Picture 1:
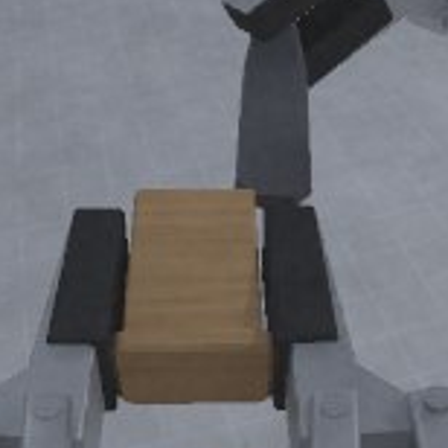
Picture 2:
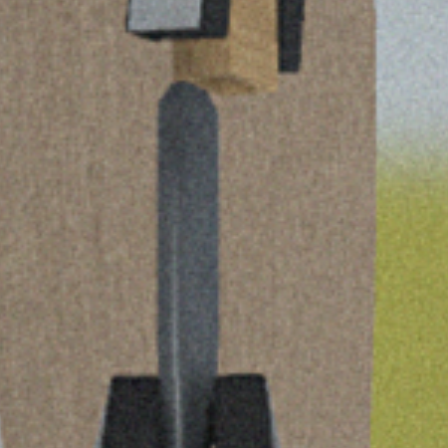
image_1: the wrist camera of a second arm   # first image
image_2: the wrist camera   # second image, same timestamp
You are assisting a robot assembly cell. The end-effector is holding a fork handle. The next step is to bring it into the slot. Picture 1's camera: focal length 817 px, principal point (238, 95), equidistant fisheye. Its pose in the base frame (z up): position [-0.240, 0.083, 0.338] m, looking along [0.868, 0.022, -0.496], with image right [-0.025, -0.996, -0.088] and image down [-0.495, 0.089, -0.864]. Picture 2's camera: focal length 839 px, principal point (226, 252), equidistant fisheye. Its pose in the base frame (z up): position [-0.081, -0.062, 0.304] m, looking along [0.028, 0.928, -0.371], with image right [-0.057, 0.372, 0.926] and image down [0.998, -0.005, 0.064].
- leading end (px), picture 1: (273, 202)
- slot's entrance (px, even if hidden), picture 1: (195, 213)
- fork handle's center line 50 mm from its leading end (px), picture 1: (274, 66)
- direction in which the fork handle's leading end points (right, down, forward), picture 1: [-0.04, 0.58, -0.81]
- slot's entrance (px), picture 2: (227, 85)
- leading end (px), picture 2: (189, 87)
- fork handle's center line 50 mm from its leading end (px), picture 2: (188, 353)
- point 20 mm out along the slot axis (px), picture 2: (229, 181)
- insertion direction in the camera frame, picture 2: [-0.02, -1.00, 0.00]
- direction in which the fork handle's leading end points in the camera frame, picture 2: [0.00, -1.00, 0.08]
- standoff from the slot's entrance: 3 mm
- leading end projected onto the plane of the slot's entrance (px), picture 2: (189, 72)
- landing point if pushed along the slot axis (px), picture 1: (274, 212)

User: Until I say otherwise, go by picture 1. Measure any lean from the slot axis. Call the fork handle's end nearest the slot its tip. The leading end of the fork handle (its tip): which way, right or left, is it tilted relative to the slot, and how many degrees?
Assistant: Left, 4.4°

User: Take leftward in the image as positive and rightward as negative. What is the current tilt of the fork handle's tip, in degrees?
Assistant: 4.4°

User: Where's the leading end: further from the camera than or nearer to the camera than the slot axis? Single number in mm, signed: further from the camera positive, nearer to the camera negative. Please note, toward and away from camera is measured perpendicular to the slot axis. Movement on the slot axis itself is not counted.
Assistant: 1

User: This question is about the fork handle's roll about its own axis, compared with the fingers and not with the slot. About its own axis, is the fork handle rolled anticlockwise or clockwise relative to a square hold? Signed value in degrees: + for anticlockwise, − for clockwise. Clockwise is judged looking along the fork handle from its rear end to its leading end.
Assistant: 30.3

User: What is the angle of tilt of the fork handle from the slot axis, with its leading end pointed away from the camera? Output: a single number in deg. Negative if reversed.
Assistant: 1.0

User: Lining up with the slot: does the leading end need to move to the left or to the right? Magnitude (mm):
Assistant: left, 16 mm

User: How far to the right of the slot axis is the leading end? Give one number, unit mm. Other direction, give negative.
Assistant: 16

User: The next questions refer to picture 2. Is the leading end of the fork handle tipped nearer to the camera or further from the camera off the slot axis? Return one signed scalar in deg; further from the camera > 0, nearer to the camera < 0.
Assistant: 4.4
